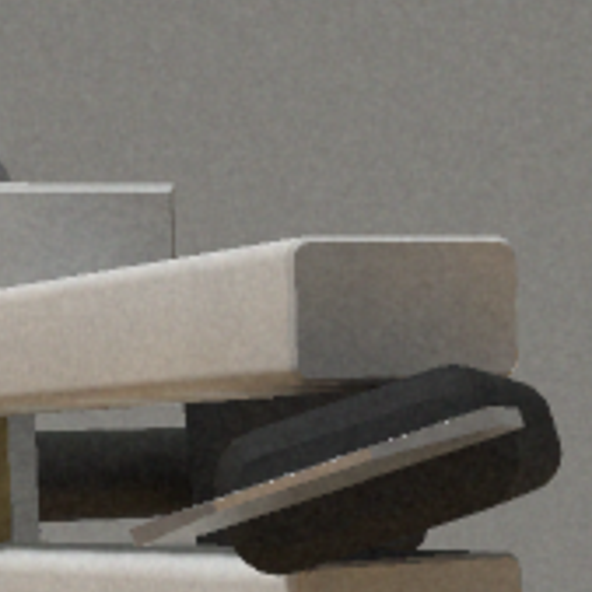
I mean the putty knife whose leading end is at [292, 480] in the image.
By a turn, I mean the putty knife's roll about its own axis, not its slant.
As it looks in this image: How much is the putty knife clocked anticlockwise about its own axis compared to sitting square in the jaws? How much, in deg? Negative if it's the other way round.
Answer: 16
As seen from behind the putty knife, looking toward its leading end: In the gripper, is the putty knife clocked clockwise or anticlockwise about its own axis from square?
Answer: Clockwise
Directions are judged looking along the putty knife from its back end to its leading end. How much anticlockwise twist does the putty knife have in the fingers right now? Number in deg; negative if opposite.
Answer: -16
